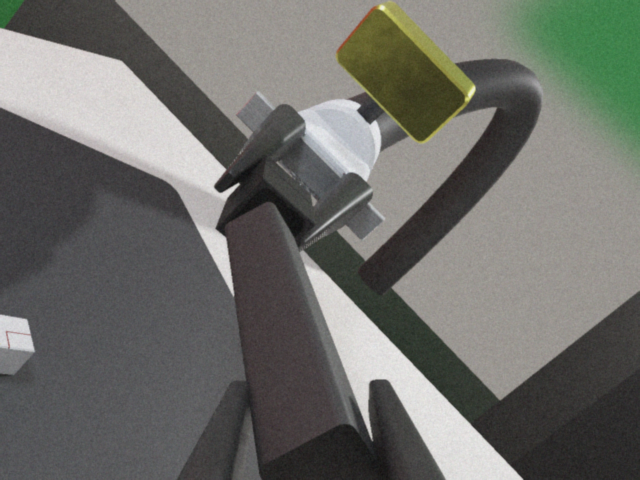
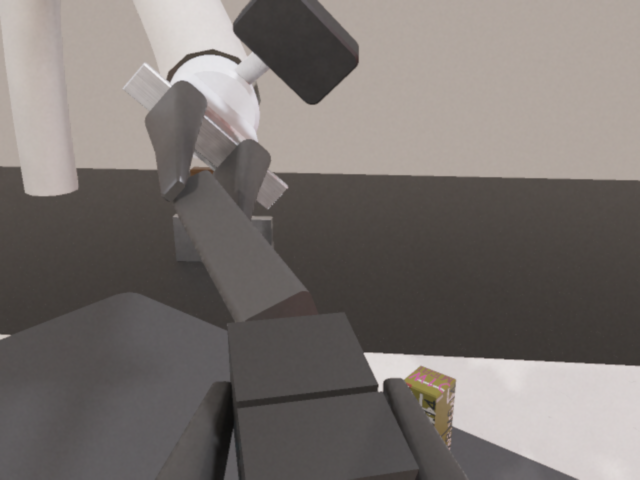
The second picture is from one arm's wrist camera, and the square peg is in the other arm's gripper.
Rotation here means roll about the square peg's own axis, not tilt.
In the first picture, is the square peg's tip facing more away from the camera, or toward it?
away
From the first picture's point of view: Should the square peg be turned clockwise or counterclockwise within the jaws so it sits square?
clockwise
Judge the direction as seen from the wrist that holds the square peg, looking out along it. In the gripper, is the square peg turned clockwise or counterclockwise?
counterclockwise
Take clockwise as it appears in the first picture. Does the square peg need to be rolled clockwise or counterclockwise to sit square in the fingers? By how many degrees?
clockwise, 26°
